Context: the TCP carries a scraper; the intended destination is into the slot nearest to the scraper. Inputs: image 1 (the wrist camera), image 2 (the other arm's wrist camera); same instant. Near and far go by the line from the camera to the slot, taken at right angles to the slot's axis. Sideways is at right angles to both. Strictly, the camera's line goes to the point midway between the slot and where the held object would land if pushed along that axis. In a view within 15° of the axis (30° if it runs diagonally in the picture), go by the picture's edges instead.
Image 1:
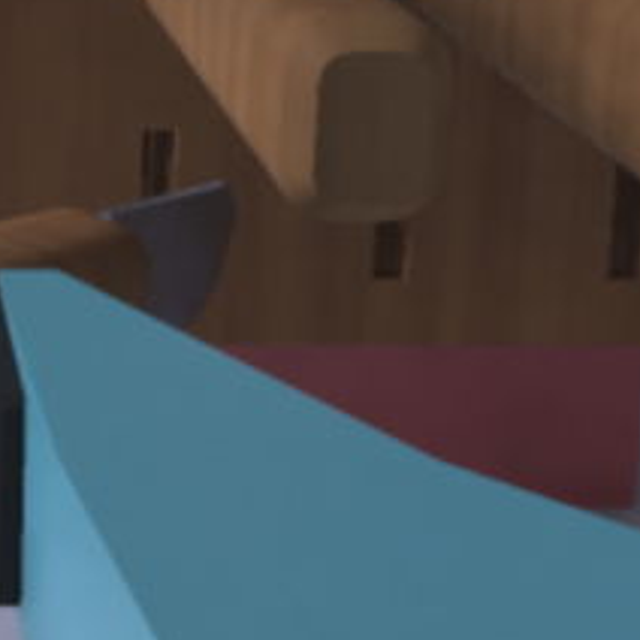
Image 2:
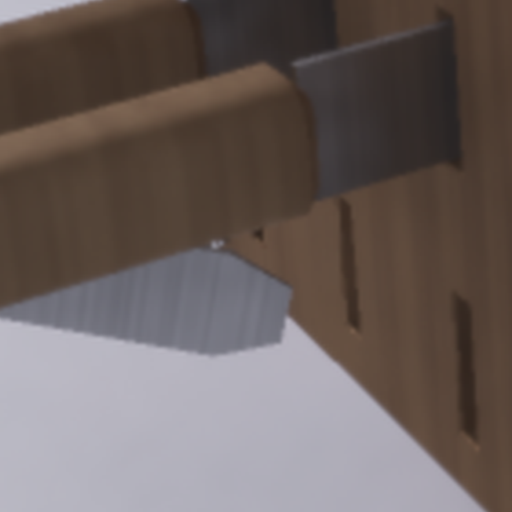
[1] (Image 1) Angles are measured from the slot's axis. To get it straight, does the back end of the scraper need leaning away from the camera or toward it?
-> Away from the camera

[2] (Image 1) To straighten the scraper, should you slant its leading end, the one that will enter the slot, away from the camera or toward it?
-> toward

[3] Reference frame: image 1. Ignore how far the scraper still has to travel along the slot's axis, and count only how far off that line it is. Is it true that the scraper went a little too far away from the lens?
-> Yes

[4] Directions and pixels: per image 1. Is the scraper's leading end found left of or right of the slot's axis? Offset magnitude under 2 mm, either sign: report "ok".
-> Right

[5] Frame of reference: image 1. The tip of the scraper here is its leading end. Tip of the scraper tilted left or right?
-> Right

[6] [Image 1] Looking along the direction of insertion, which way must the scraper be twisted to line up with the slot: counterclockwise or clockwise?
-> counterclockwise

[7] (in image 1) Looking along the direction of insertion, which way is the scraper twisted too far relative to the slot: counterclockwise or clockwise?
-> clockwise
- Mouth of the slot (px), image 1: [157, 206]
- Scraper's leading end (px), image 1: [225, 246]
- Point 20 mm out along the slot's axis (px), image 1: [191, 273]
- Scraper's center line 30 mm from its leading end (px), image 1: [139, 278]
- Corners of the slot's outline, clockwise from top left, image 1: [144, 130], [175, 130], [169, 280], [138, 280]
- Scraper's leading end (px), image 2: [286, 315]
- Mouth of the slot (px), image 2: [348, 266]
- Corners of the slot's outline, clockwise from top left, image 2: [335, 194], [349, 206], [360, 337], [346, 324]
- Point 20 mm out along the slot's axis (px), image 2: [205, 311]
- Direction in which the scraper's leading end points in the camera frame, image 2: [0.99, 0.16, -0.05]
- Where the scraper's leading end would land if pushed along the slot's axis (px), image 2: [369, 288]
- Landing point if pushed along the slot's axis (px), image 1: [204, 209]
